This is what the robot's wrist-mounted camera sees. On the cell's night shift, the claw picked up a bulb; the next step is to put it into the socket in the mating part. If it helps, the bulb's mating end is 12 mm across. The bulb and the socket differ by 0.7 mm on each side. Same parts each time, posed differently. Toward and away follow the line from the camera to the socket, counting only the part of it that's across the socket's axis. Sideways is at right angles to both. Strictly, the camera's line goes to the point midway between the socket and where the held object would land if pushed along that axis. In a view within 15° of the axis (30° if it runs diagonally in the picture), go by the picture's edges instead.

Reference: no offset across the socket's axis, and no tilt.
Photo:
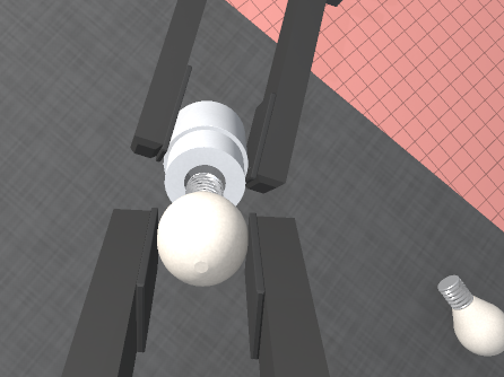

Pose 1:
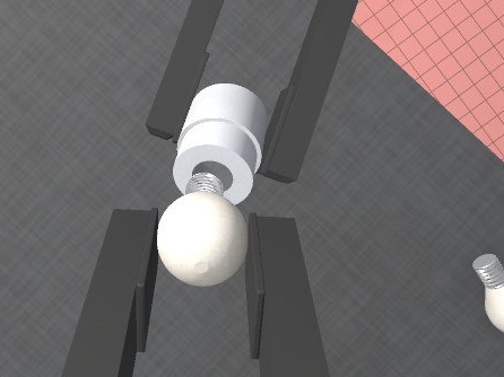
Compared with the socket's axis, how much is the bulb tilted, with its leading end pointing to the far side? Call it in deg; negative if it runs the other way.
12
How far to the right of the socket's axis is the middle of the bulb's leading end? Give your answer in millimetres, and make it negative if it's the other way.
-1.5
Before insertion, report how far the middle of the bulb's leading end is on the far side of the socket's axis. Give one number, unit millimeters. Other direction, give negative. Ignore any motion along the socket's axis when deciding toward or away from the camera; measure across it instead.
1.5
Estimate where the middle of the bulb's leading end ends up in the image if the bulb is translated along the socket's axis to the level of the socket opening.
(206, 179)
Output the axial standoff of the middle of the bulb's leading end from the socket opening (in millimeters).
4.1

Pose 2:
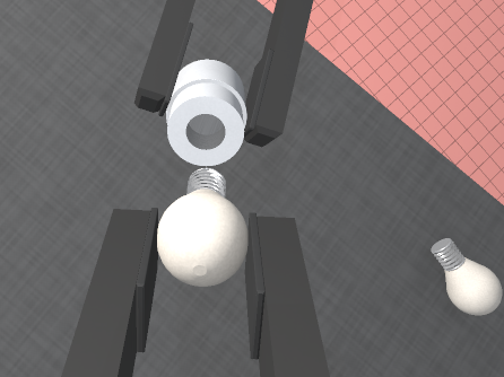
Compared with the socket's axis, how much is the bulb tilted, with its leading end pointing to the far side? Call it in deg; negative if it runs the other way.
-4
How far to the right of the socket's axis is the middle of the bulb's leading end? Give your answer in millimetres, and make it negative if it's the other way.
1.1
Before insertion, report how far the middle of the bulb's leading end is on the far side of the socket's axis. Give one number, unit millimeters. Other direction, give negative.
9.5
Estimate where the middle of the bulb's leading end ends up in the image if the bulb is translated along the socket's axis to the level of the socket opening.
(207, 157)
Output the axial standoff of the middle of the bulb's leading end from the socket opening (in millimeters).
17.4

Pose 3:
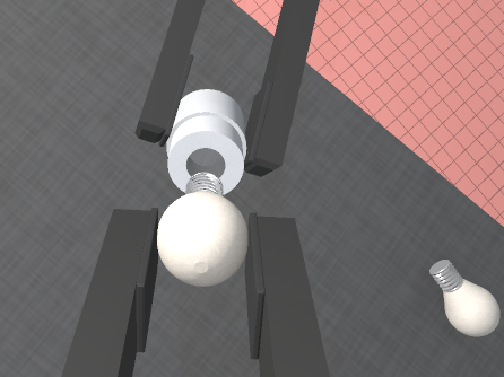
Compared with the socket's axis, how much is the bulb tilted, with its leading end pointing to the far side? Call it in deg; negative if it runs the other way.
0
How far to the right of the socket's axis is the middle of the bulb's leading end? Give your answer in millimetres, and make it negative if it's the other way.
-0.1
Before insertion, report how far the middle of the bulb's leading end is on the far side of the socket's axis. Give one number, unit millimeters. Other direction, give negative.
0.0
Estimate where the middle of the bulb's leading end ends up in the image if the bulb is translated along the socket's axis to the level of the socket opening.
(205, 165)
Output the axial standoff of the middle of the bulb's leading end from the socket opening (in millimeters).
14.7

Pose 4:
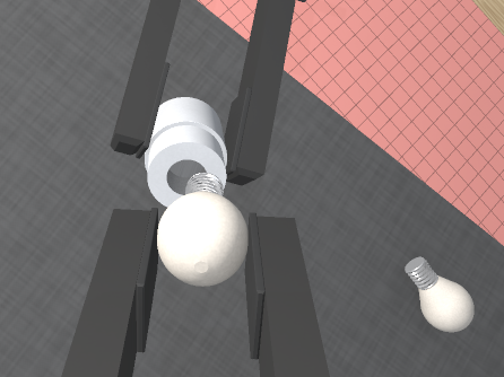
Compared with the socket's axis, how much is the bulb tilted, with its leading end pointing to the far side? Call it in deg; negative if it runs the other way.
1
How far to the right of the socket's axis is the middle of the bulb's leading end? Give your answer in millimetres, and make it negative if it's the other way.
5.4
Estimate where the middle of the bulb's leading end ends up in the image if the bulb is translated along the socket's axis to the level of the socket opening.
(203, 176)
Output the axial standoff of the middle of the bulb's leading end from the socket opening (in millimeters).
7.1

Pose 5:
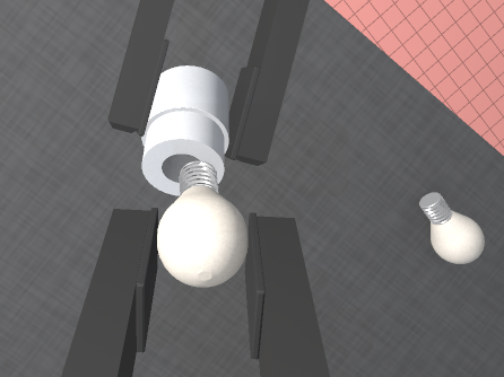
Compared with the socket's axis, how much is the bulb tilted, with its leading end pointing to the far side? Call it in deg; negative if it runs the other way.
6
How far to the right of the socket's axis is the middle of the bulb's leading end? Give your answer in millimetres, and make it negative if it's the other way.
4.8
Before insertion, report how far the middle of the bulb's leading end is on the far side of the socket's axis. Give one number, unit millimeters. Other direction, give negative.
0.0
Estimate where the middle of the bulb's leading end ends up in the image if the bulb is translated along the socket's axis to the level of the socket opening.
(198, 170)
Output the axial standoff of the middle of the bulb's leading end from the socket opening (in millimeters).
1.8

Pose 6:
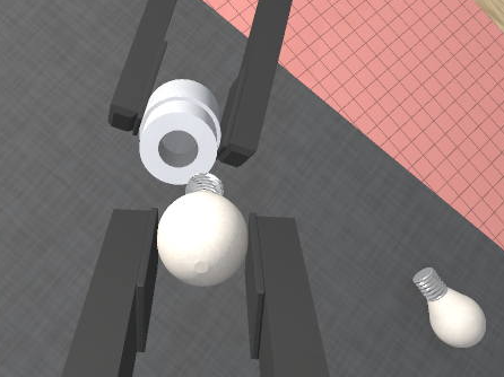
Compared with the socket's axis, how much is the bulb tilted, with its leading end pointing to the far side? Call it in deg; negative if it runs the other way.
-4
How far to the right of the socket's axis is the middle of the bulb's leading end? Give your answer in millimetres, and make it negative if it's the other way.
9.4
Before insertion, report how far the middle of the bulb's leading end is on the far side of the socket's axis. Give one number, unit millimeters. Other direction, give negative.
7.7
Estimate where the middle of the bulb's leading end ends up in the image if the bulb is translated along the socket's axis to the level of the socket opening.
(204, 172)
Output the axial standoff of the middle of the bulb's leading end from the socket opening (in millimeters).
11.9

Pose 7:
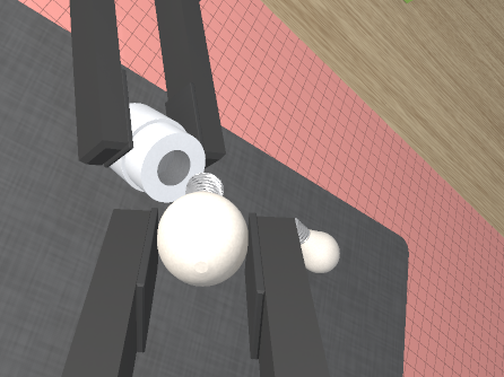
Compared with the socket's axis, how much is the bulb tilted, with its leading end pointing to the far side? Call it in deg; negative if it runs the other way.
23
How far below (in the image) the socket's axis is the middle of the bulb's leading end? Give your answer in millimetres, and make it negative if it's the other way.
-0.5
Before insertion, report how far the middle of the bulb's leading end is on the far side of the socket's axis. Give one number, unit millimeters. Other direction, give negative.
-2.6
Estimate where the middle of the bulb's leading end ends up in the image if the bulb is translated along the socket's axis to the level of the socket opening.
(170, 163)
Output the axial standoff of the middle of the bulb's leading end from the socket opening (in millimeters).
22.8
